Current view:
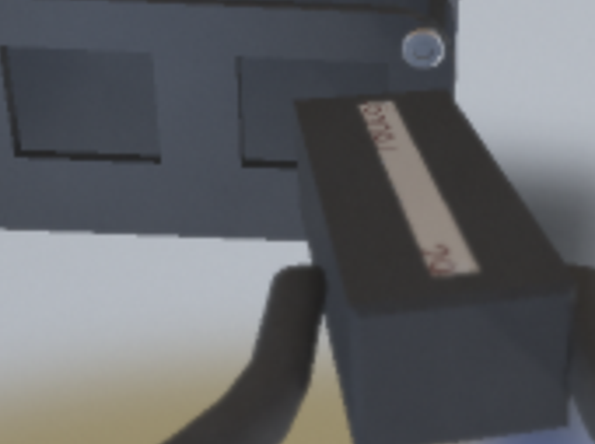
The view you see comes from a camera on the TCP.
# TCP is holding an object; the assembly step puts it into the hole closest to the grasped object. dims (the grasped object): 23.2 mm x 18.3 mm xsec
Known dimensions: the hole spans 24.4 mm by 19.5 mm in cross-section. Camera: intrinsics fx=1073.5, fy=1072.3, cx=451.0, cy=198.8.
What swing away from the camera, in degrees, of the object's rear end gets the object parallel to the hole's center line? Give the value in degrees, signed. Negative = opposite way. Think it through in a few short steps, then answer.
Tip at [372, 148]
50 mm back along its center line: [440, 313]
If it were straight, that would be at [343, 329]
The difference has a component of 30.0 px towards the camera
At about 7.57 px/mm, that's 30.0 / 7.57 = 4.0 mm
Its rear end leans asin(4.0 / 50) = 5° that way, so its tip points away from the camera
Final answer: 5
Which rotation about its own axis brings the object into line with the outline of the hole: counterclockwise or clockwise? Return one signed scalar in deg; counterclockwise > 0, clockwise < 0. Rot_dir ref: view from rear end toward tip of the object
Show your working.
Across its tip, its midline runs from [302, 154] to [439, 143]
Matched to the hole, that would run from [302, 151] to [439, 145]
So it's rolled about 3° counterclockwise
Final answer: -3
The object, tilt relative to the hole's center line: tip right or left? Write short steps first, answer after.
Tip at [372, 148]
50 mm back along its center line: [440, 313]
If it were straight, that would be at [343, 329]
The difference has a component of 90.6 px right
At about 8.91 px/mm, that's 90.6 / 8.91 = 10.2 mm
Its rear end leans asin(10.2 / 50) = 12° that way, so its tip points left
Final answer: left
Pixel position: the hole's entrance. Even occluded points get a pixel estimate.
[313, 116]
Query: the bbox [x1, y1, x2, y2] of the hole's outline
[236, 56, 388, 173]
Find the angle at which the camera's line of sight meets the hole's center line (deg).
23
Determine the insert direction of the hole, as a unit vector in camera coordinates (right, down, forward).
[0.00, -0.45, 0.89]
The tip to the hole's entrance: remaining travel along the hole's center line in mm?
13.1 mm
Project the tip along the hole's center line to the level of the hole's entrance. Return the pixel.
[377, 116]
